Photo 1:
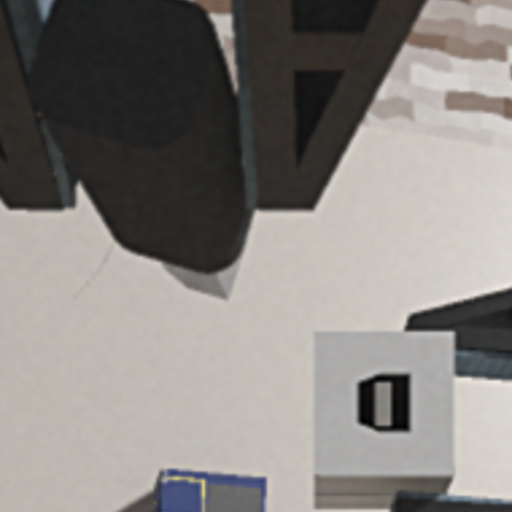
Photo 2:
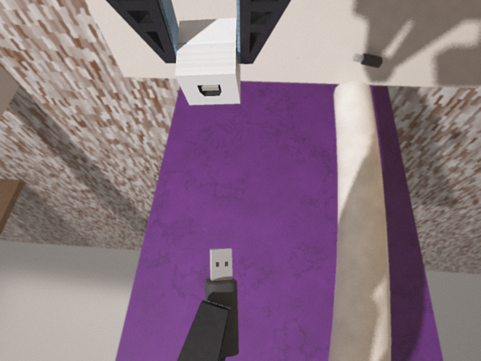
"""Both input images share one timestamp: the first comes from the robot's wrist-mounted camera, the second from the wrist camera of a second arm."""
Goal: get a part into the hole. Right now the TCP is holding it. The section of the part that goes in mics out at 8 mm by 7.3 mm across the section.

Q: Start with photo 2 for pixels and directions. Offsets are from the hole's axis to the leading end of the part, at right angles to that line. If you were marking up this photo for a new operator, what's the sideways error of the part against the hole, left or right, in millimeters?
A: Right, 5.8 mm
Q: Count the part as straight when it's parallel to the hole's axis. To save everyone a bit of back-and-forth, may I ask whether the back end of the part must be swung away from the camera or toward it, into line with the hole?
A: Toward
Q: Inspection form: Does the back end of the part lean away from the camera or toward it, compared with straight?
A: The back end leans 4° away from the camera.
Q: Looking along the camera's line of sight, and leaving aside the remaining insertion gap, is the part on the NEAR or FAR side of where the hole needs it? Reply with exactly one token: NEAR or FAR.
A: FAR
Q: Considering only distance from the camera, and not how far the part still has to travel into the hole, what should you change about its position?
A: Move it closer to the camera
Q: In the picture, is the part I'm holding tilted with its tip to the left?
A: Yes
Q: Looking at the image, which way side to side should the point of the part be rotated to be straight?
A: Right
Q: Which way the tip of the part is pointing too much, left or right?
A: It points too much to the left.
